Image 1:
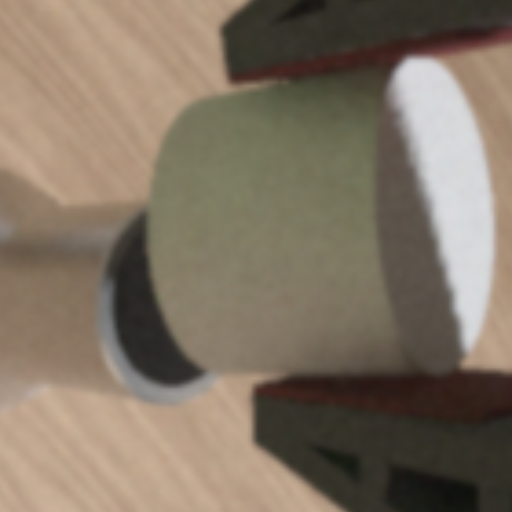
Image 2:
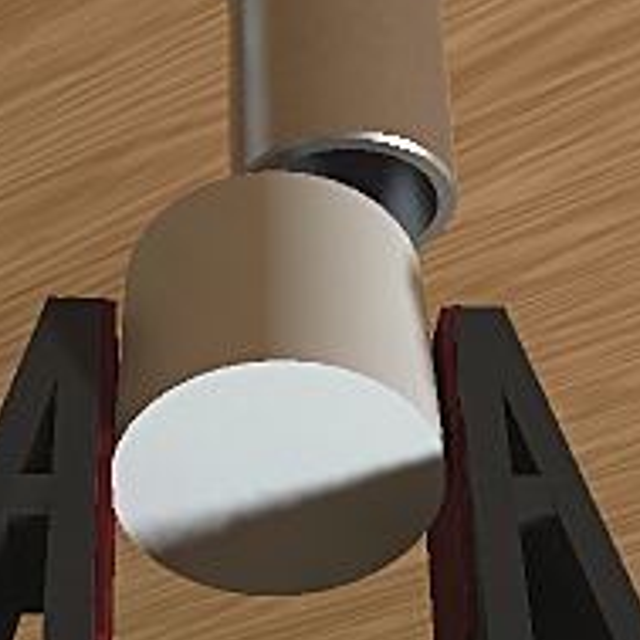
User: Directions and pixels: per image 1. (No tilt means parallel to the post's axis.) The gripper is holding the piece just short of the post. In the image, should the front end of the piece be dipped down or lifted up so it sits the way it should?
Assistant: up

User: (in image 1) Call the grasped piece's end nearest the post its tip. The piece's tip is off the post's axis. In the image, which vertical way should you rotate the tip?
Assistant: Up

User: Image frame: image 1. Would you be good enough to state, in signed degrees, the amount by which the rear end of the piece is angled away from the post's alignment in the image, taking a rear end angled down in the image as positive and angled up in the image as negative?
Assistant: -3°

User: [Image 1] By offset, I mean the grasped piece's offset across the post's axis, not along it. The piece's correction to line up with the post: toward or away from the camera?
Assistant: Away

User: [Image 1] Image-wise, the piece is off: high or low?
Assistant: High

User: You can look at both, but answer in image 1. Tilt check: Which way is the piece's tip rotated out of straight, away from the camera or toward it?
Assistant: The tip is rotated 17° toward the camera.
